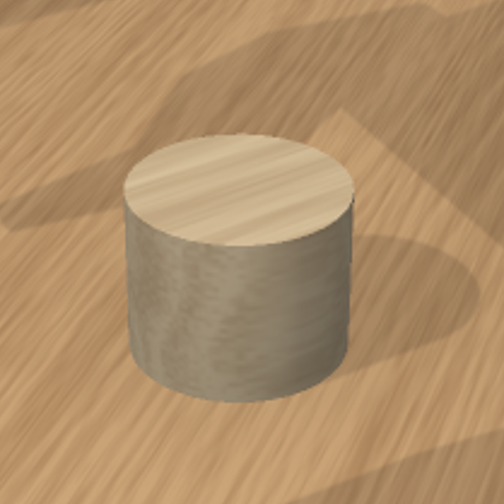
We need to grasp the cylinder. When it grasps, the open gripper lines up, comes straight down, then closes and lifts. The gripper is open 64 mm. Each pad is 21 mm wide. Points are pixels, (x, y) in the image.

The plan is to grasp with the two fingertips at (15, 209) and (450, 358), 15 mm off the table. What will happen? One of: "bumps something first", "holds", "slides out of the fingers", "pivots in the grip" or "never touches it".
holds
